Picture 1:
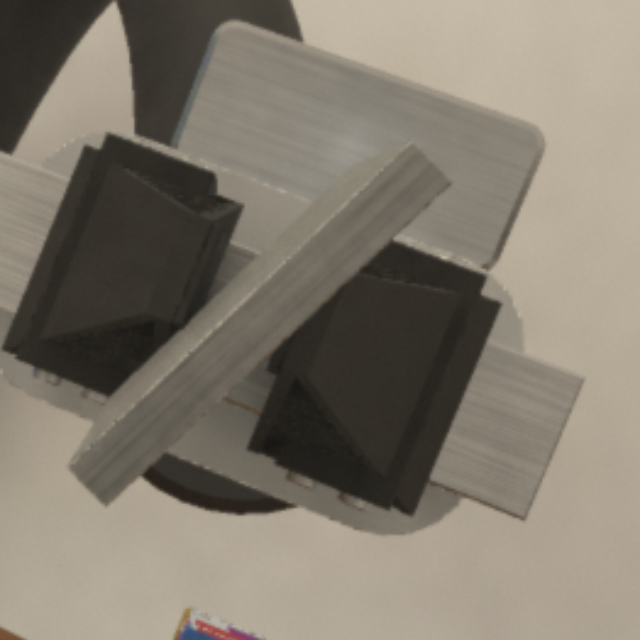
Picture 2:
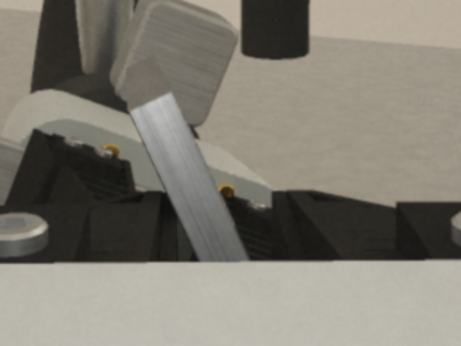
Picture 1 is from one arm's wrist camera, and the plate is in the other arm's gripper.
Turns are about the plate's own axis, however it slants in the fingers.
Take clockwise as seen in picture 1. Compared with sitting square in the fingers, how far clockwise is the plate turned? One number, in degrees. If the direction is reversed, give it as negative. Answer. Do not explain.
24.4
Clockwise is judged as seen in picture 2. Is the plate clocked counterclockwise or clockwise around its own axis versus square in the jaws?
counterclockwise
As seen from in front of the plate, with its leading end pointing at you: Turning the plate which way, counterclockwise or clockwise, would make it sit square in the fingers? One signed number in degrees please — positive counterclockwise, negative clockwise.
24.4
